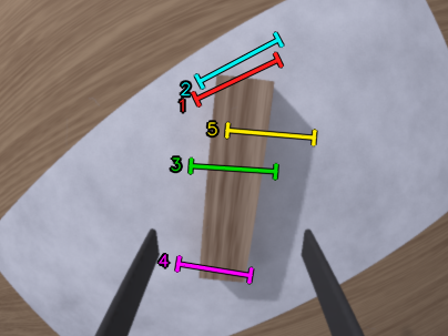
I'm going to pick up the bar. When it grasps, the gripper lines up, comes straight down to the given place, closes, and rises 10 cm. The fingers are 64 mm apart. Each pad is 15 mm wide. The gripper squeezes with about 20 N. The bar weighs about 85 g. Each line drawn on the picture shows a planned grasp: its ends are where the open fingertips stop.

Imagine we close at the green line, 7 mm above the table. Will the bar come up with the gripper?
Yes.
